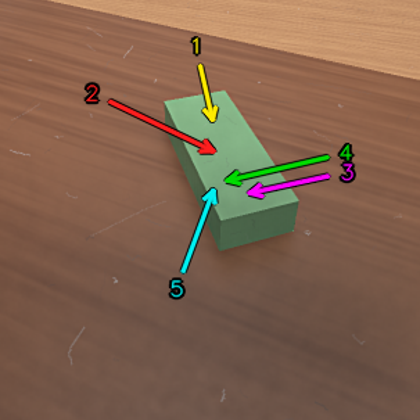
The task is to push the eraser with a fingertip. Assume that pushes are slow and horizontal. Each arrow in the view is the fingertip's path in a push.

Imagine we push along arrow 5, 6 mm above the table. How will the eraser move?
It slides, and turns counterclockwise by about 10° (seen from above).
